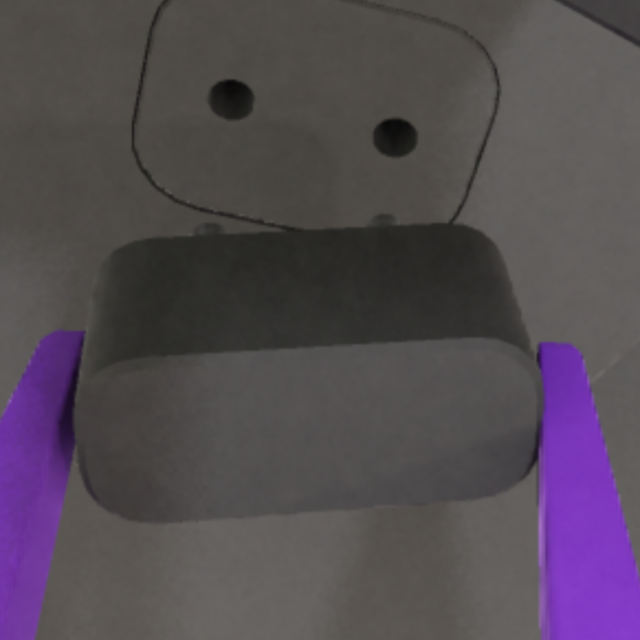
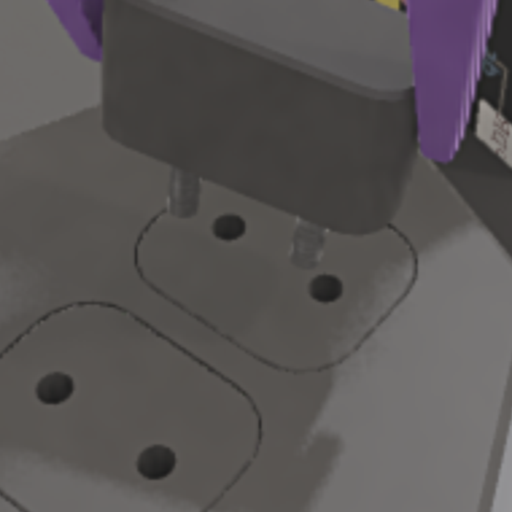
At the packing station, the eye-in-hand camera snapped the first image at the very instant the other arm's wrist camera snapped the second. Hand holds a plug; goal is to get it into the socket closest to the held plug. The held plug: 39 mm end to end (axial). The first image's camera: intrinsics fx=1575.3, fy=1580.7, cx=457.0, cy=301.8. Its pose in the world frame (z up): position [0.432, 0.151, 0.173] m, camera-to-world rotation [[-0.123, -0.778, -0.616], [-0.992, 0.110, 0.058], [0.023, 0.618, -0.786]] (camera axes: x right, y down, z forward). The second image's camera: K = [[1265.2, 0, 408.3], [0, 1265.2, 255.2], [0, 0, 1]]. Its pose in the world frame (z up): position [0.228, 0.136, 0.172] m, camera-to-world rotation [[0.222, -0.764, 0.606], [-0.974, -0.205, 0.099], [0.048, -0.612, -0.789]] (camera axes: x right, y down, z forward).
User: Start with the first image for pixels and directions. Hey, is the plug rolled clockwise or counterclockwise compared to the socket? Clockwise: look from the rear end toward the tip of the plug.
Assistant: counterclockwise
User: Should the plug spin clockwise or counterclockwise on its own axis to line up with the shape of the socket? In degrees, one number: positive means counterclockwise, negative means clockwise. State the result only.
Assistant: -15.0
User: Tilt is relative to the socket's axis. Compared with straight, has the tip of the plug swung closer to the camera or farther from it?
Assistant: farther
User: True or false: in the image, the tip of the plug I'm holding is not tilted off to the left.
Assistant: False
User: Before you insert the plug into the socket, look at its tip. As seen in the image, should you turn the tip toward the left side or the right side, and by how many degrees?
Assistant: The right side, 4.8 degrees
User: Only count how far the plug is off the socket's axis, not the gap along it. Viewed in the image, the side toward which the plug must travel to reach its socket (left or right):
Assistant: Right
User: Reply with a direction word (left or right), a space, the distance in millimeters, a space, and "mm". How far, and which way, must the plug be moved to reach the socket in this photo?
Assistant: right 0.7 mm
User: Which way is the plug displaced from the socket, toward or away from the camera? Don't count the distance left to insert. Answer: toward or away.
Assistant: away
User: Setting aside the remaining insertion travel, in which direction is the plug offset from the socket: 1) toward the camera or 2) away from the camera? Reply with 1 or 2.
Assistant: 2
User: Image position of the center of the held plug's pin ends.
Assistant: (297, 233)
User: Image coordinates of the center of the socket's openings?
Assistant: (314, 119)
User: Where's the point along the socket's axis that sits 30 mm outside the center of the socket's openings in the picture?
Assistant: (299, 280)
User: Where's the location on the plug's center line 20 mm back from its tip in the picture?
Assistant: (304, 325)
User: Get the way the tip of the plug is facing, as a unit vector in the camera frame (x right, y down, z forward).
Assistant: [-0.13, -0.49, 0.86]
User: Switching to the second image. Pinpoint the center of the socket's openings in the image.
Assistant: (276, 257)
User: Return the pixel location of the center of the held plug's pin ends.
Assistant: (243, 234)
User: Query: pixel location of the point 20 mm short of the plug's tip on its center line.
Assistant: (258, 128)
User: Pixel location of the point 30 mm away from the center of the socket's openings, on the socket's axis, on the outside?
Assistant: (269, 119)
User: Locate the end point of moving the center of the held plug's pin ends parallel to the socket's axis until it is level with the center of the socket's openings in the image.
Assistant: (247, 287)
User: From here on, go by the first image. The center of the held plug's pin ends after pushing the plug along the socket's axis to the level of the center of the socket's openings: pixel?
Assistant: (303, 170)
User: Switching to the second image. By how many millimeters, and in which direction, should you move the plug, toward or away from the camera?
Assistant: 5.4 mm away from the camera
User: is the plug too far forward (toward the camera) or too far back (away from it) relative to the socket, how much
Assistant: too far forward, 5.4 mm
